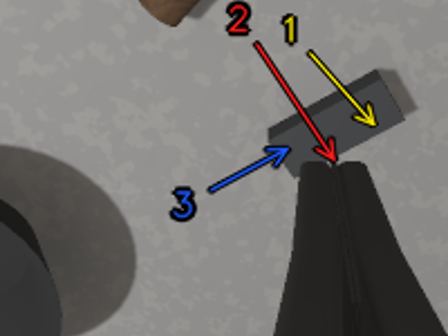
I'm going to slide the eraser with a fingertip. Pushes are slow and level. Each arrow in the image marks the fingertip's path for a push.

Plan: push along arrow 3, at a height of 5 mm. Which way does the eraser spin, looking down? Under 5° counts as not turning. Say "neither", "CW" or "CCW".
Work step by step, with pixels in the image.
The push goes from (210, 190) to (286, 149).
In the image, it goes mostly right.
The center of mass is at (334, 124).
The push's line passes through the center of mass.
Pushing right, through the center of mass, slides it with almost no turn.
Answer: neither
